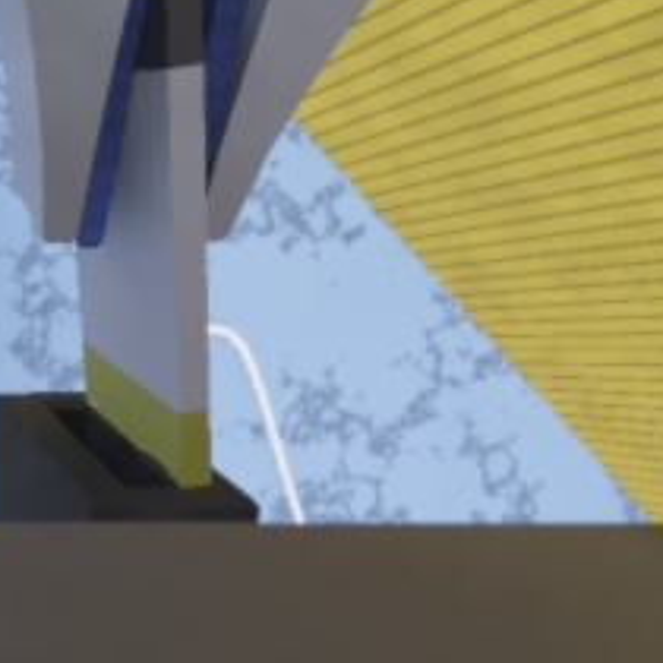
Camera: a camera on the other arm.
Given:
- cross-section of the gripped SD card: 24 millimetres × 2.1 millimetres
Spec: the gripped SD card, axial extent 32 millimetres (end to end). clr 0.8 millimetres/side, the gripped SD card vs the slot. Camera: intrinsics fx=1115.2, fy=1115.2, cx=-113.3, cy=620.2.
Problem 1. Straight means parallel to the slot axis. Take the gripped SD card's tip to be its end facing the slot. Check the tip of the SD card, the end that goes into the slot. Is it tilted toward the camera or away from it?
Away from it
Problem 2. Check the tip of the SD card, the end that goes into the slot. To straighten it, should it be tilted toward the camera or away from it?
Toward the camera
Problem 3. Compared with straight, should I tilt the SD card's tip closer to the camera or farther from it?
Closer to the camera.
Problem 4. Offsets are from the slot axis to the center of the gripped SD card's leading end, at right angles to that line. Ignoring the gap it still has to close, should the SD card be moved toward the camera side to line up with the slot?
No
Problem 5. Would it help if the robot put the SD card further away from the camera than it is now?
Yes
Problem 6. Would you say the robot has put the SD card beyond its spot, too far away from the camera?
No
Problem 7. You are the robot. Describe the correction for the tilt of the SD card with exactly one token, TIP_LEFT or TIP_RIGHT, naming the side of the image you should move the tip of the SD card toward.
TIP_LEFT
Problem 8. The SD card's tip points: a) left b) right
b
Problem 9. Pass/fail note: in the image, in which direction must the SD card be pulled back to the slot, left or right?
Left
